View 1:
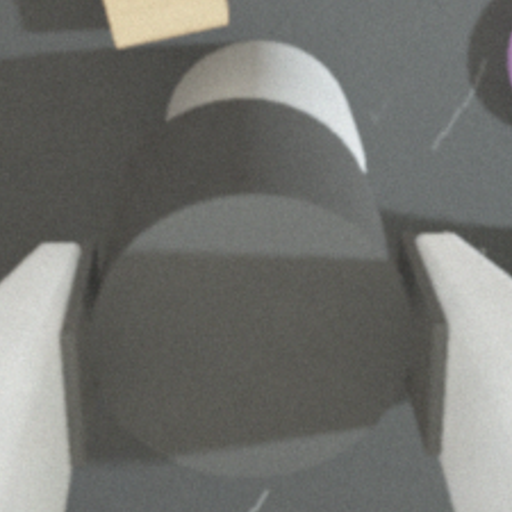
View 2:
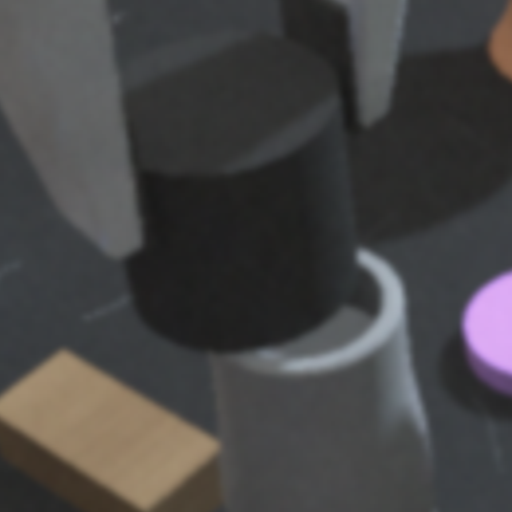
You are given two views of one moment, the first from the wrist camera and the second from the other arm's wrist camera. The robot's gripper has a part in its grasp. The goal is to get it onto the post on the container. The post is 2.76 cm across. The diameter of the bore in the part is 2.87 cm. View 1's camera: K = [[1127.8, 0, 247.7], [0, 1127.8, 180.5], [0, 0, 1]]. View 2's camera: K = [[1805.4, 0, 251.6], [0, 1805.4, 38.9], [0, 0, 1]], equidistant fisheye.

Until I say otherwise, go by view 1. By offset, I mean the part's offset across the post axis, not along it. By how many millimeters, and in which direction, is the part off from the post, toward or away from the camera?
8.1 mm toward the camera

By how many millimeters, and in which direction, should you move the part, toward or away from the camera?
8.1 mm away from the camera

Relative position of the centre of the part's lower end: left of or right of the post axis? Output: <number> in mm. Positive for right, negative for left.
-3.2

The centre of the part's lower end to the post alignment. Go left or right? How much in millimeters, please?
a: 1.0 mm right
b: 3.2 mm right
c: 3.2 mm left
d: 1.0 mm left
b

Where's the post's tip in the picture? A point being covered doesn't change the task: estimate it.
[273, 268]

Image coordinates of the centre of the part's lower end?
[243, 220]

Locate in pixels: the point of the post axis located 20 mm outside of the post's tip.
[283, 348]

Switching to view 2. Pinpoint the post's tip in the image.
[302, 303]

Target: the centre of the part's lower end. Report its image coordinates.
[244, 276]

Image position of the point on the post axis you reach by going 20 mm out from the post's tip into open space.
[285, 188]

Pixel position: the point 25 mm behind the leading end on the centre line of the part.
[220, 131]

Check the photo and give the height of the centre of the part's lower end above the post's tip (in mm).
2.2 mm

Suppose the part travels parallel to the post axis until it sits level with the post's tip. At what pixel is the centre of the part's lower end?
[246, 288]

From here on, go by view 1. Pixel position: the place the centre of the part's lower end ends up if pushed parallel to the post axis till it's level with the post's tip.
[243, 212]
